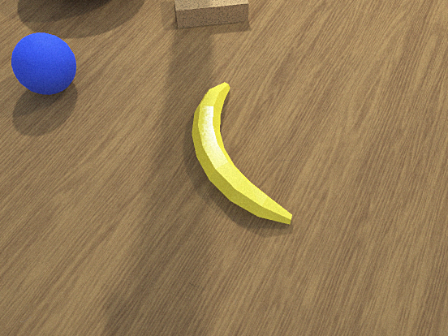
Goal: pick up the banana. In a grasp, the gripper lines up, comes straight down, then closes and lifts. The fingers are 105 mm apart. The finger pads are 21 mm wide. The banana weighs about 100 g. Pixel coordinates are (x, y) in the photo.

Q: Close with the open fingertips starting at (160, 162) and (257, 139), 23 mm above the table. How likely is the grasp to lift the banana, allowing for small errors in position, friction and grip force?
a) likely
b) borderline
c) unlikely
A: b
